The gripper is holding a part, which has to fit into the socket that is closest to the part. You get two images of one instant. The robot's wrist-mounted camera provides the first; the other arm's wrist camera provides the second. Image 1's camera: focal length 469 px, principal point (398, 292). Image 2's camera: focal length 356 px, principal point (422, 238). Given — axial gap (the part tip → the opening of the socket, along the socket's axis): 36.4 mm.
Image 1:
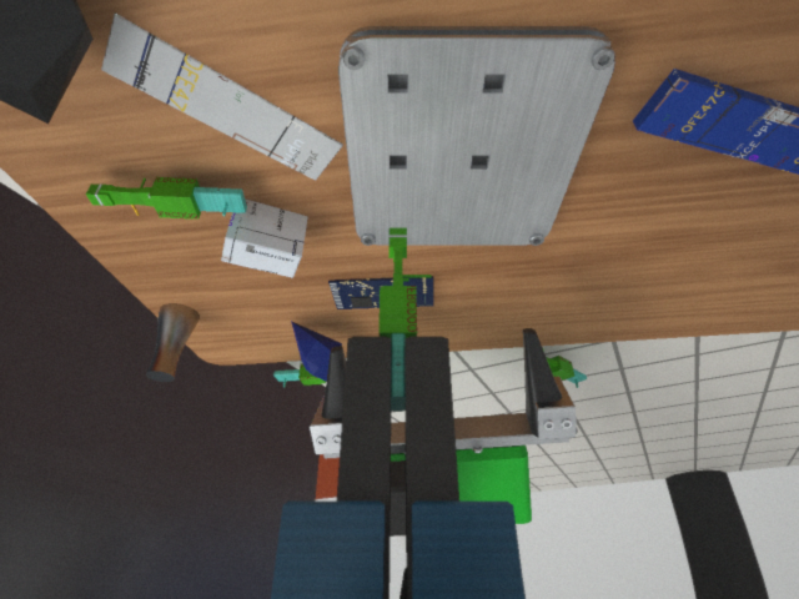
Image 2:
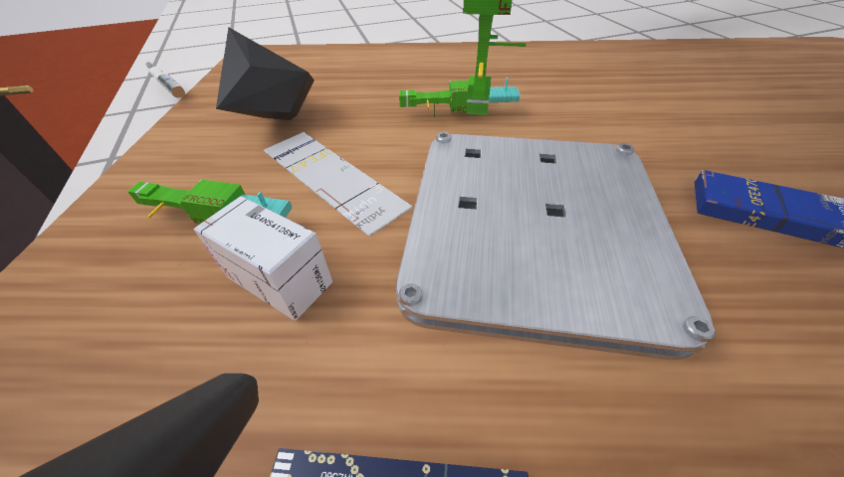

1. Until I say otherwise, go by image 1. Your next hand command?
It's lined up and straight, so push it straight in.
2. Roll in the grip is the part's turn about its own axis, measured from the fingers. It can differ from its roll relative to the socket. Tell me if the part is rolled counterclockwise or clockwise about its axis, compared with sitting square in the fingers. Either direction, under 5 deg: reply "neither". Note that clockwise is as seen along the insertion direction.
neither
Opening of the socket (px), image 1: (398, 162)
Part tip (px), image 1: (398, 233)
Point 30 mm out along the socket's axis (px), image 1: (398, 219)
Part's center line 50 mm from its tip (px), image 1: (398, 366)
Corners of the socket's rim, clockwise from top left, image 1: (389, 156), (406, 156), (406, 169), (389, 169)
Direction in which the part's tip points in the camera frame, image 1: [0.00, -0.82, 0.57]
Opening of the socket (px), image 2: (467, 202)
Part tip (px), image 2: (477, 109)
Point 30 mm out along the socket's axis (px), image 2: (475, 129)
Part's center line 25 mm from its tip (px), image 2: (486, 12)
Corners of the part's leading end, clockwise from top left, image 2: (467, 104), (487, 105), (487, 115), (466, 114)
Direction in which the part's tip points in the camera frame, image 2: [0.02, 0.68, 0.73]
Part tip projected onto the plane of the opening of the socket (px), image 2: (467, 202)
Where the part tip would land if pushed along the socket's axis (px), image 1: (398, 162)
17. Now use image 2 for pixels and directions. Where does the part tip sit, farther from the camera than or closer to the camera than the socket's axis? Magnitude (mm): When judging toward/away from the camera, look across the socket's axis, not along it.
0.0 mm
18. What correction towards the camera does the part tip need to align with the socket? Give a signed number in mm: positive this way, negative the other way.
0.0
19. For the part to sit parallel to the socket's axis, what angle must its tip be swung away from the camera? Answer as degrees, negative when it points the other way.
0
